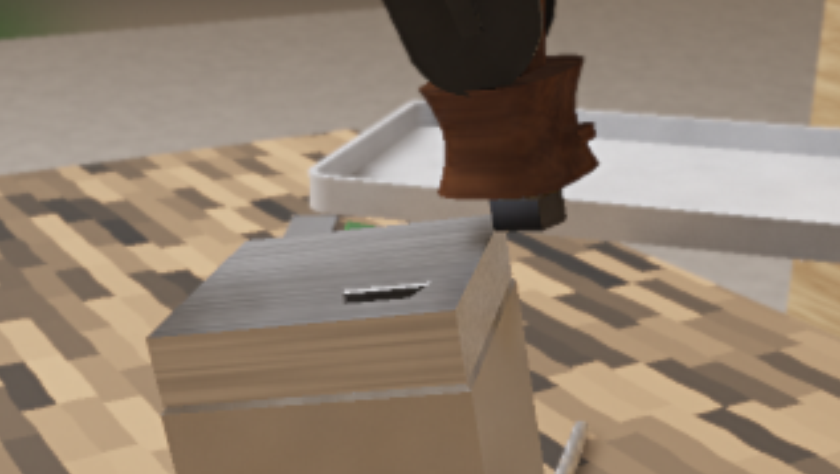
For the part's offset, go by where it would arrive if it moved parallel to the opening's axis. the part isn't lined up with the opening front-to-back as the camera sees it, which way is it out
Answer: back, away from the camera
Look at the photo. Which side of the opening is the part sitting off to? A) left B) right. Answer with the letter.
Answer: B
